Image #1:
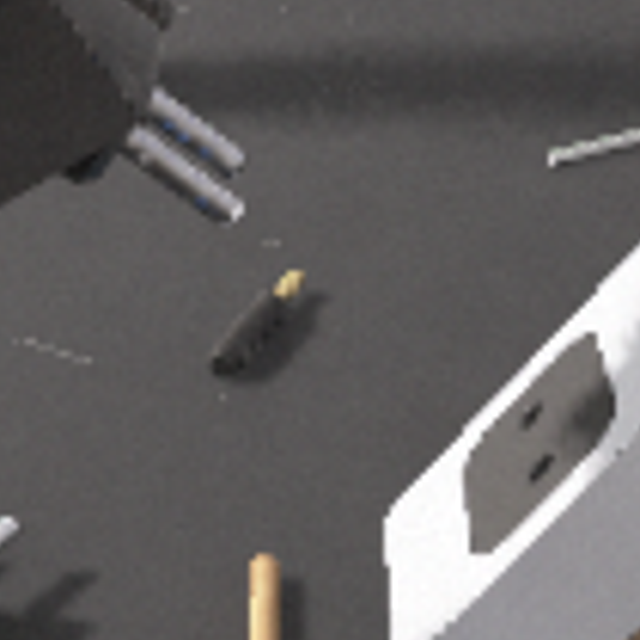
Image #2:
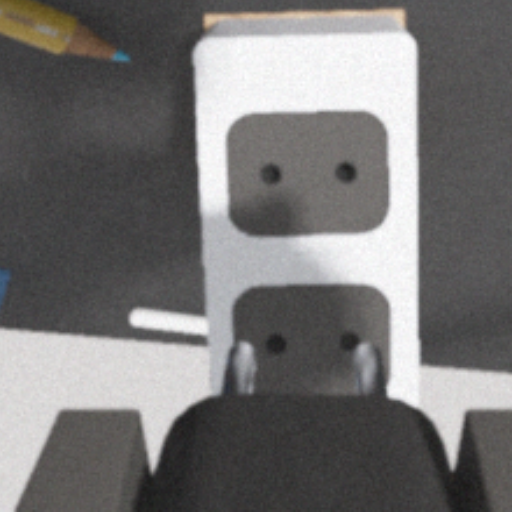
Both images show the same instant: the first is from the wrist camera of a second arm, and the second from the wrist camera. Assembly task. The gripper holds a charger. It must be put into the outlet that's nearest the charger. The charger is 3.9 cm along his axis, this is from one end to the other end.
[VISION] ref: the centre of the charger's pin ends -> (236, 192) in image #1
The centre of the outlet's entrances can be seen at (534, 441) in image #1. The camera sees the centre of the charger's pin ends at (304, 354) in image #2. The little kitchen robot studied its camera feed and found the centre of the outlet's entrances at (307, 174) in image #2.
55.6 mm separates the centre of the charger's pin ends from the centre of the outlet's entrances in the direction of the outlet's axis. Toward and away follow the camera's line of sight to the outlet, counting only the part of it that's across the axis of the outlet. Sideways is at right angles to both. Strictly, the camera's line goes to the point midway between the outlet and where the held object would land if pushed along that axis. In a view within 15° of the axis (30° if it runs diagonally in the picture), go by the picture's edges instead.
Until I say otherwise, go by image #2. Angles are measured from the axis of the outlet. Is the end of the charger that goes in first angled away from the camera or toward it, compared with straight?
away
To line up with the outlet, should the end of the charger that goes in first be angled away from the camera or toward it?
toward
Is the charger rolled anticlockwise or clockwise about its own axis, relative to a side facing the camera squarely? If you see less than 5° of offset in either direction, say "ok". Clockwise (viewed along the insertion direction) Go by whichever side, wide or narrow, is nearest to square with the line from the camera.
ok
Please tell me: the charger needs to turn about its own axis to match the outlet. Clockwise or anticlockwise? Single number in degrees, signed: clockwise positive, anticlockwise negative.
-1.5
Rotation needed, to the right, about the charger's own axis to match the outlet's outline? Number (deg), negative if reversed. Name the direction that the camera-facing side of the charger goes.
-1.5
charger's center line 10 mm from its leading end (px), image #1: (172, 144)
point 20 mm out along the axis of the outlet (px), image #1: (436, 357)
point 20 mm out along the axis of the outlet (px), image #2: (308, 220)
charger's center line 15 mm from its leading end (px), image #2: (303, 445)
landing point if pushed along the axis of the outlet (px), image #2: (303, 173)
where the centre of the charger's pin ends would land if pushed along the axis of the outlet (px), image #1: (533, 445)
